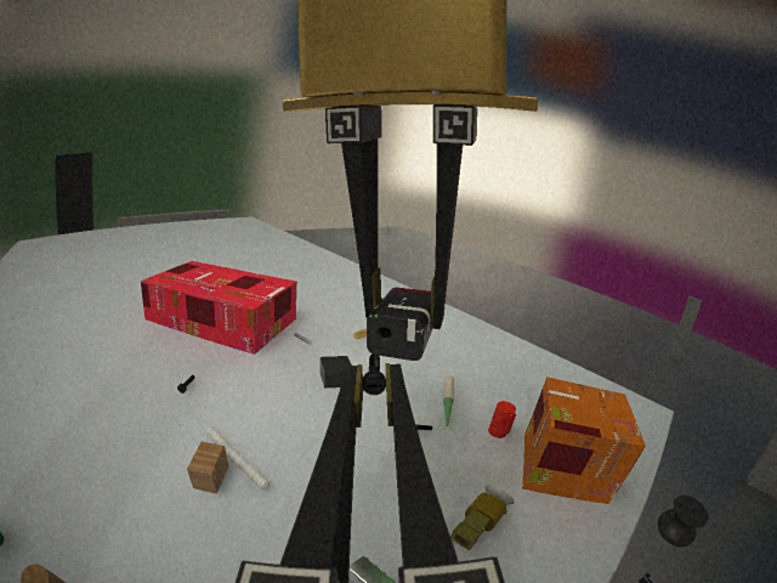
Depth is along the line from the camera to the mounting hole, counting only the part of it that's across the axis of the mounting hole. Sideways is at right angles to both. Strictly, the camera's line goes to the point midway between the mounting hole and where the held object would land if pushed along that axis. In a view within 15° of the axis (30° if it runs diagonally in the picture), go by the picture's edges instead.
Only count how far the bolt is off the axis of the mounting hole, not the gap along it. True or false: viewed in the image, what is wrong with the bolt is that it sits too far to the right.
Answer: True

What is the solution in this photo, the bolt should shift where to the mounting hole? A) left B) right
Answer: A

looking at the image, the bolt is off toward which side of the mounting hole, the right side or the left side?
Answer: the right side

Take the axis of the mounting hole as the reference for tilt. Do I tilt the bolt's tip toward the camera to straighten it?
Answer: Yes.

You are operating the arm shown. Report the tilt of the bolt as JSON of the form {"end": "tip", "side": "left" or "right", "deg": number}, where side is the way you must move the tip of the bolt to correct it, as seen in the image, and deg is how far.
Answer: {"end": "tip", "side": "right", "deg": 13}

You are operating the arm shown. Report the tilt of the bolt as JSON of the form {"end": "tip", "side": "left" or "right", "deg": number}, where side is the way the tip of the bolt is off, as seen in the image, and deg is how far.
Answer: {"end": "tip", "side": "left", "deg": 13}
